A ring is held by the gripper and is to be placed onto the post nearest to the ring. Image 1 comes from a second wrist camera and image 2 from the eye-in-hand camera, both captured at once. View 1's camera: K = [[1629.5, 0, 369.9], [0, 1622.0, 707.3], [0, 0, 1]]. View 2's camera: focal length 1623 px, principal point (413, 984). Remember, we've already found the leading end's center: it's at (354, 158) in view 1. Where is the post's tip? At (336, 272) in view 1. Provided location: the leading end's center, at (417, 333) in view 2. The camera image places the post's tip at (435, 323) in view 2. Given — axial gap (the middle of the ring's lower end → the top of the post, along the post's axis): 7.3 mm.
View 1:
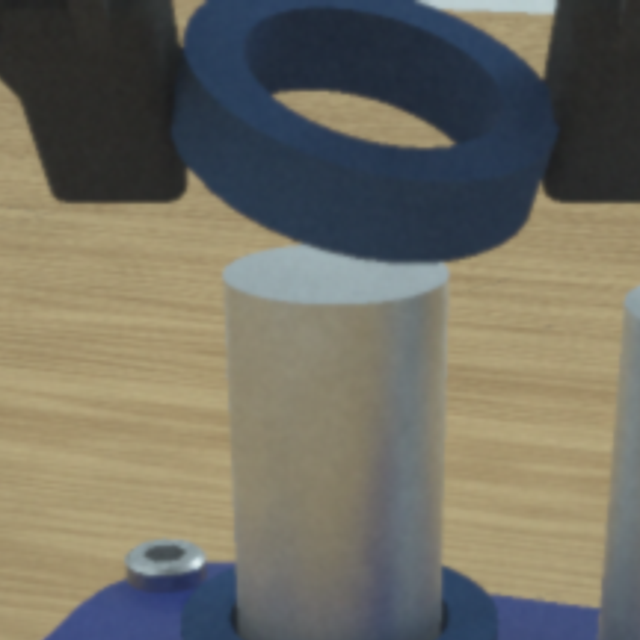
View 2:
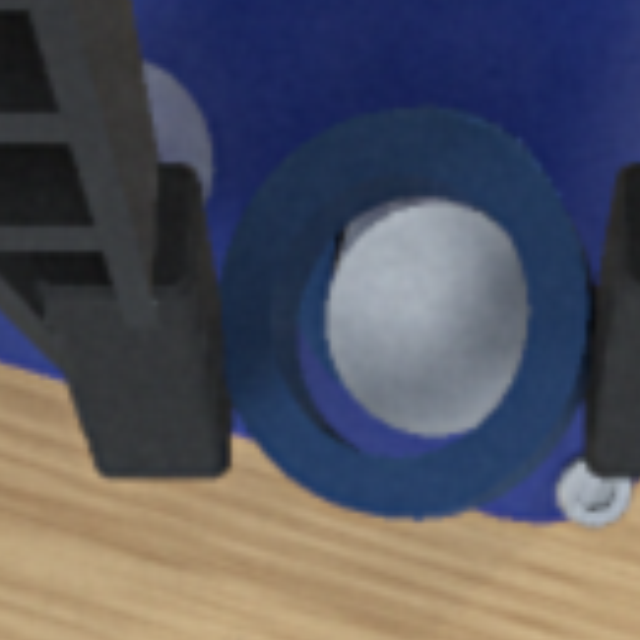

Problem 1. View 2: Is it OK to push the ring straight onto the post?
No. Swing the ring's tail end 13° right and 17° toward the bottom of the picture, pivoting on its leading end. Shift the ring 1.3 mm right and 0.6 mm toward the bottom of the picture. Then slide it straight on.
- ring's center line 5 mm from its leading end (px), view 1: (372, 84)
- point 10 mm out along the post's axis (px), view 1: (334, 112)
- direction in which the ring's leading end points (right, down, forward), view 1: [-0.22, 0.65, 0.72]
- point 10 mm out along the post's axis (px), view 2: (437, 350)
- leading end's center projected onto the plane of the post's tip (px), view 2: (416, 314)
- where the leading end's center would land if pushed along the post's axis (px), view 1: (355, 274)
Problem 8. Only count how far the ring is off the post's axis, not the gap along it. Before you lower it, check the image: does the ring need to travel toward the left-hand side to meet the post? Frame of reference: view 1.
Yes
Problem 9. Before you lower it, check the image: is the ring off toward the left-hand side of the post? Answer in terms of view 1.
No
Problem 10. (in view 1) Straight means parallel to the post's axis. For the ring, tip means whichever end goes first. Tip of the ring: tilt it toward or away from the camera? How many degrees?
Toward, 18°
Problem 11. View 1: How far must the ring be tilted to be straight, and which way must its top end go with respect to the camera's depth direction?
18 degrees, top end away from the camera
